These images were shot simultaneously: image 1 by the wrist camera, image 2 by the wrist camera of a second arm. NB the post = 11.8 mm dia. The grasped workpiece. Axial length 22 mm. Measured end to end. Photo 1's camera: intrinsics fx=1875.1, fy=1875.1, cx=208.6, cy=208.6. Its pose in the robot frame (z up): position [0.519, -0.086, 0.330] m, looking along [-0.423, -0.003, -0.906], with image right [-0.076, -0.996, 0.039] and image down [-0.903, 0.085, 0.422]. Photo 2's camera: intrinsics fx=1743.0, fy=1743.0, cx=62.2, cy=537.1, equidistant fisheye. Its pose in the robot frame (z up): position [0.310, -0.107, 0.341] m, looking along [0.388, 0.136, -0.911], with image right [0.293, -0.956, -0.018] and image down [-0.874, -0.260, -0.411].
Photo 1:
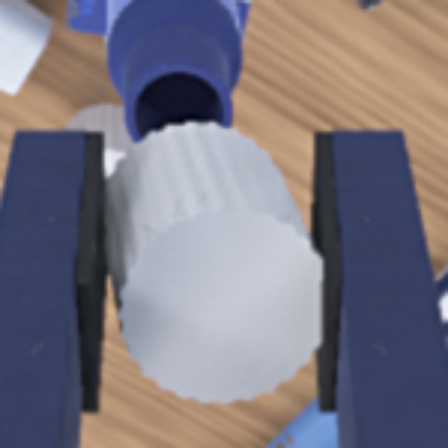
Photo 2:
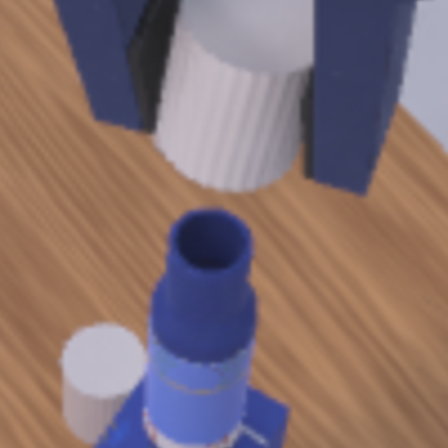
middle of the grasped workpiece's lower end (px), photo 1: [193, 212]
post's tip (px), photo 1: [178, 114]
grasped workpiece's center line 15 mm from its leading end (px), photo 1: [214, 274]
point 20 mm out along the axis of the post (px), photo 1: [183, 190]
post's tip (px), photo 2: [210, 241]
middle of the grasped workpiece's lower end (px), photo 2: [227, 133]
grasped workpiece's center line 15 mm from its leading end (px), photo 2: [248, 55]
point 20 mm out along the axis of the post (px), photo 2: [219, 154]
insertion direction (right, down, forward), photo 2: [0.02, 0.41, 0.91]
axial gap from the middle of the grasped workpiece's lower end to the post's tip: 24.8 mm
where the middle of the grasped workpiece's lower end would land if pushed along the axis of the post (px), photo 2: [216, 243]
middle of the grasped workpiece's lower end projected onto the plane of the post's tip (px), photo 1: [186, 114]

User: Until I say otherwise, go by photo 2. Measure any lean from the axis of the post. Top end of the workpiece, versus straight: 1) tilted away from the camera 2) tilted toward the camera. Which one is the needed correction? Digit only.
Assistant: 2

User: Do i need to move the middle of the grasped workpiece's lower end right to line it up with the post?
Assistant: no

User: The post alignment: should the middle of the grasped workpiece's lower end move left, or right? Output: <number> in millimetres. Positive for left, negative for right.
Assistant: +0.8

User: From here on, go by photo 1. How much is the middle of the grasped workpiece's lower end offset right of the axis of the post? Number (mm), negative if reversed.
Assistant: +0.8

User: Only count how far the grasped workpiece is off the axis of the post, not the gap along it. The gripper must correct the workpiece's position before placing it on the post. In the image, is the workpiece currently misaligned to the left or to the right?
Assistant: To the right
